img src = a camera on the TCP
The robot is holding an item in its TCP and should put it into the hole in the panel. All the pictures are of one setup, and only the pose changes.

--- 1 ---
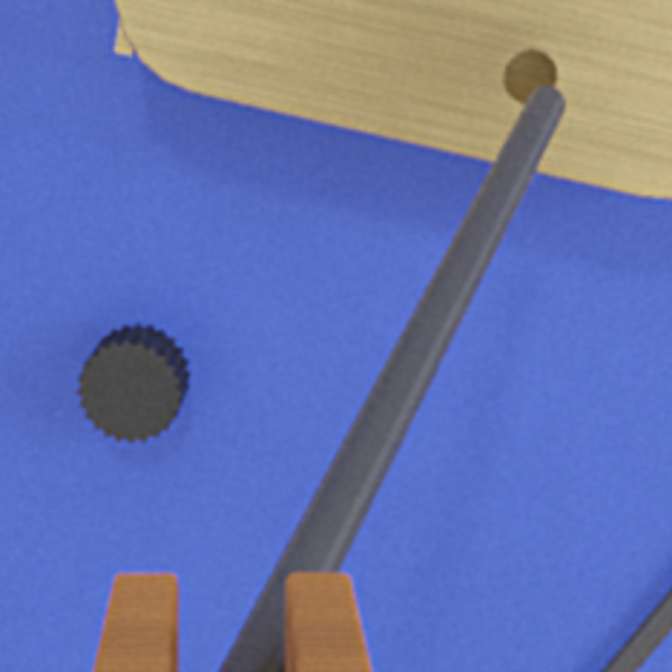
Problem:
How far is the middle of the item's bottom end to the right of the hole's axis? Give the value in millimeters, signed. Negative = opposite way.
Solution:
1
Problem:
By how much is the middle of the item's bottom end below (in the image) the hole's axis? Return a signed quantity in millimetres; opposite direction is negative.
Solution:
1
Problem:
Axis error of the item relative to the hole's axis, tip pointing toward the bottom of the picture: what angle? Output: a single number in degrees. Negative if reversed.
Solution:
-13
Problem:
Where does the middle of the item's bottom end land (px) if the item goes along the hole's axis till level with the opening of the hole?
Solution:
[535, 81]

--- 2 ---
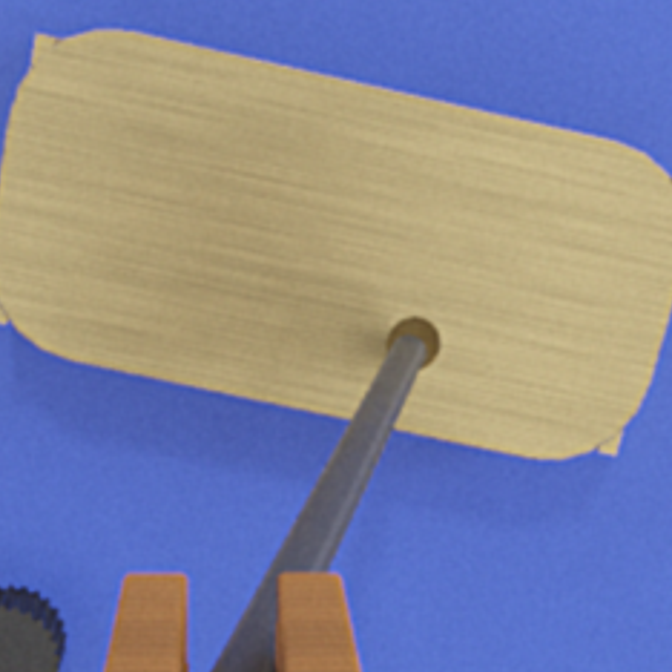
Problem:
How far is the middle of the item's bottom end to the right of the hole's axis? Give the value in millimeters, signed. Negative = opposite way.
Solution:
-1
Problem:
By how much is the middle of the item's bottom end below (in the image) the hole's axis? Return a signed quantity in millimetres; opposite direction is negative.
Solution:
1
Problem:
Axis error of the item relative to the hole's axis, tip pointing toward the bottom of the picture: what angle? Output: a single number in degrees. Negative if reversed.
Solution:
-3
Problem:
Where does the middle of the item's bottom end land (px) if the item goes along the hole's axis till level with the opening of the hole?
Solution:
[408, 352]

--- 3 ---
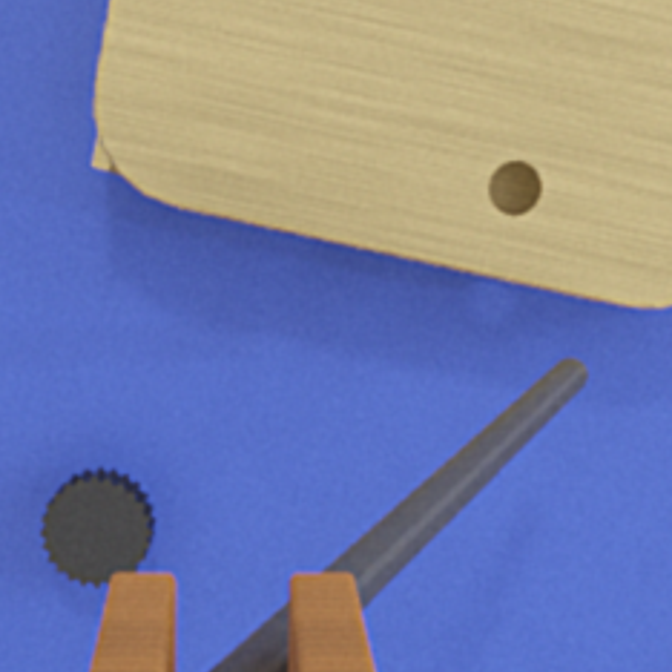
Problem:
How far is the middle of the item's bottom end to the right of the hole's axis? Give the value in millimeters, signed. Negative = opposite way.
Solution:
8
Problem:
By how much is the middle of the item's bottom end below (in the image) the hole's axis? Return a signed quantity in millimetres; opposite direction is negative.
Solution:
30
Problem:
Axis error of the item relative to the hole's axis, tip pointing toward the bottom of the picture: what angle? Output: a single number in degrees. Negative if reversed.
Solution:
-6
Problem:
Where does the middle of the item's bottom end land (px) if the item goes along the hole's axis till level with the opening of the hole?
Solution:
[555, 368]

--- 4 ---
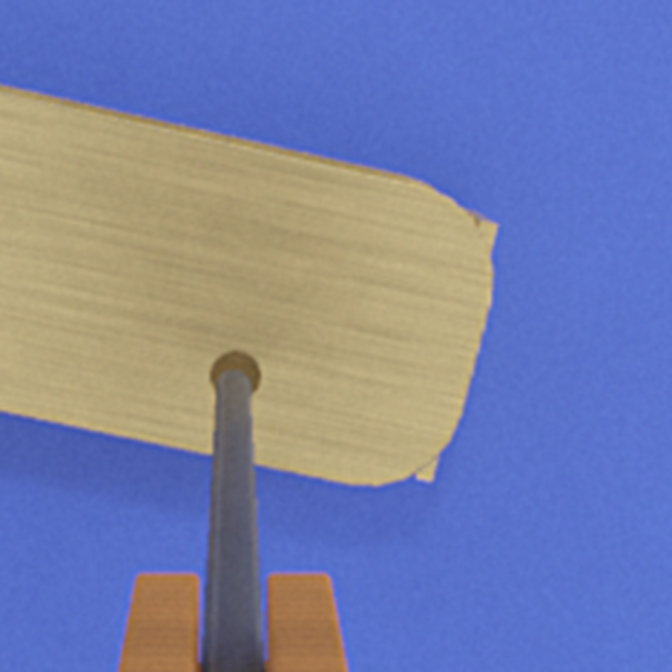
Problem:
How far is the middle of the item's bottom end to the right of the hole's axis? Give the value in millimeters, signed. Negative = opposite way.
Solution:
0
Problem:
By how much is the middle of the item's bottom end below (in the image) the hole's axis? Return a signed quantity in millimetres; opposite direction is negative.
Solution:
0
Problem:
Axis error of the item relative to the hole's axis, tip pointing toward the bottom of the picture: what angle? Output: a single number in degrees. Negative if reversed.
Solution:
0
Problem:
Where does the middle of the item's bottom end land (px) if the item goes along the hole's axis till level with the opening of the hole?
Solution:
[233, 375]

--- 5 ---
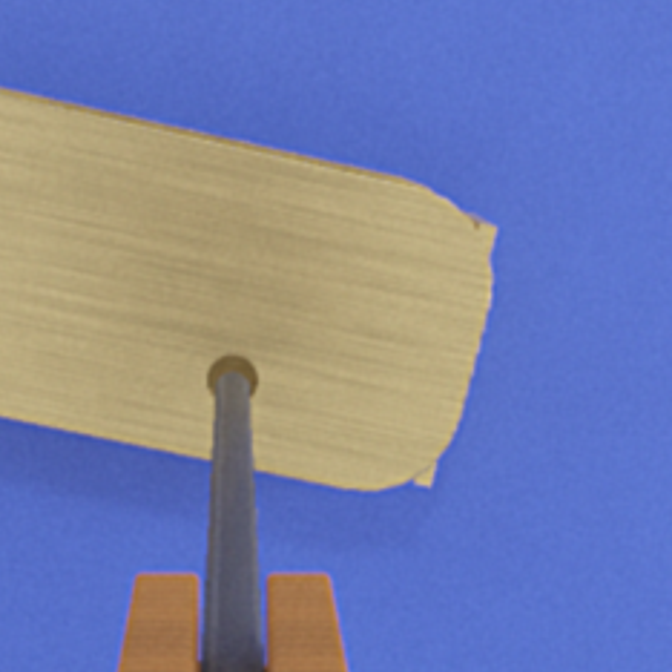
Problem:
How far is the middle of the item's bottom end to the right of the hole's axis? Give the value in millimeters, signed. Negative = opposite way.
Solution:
0
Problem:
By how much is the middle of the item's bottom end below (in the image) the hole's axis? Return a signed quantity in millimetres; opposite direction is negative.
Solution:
0
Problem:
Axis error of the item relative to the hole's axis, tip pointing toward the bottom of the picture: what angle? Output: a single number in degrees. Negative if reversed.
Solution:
0
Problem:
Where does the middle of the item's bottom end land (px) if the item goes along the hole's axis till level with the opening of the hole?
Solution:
[232, 380]
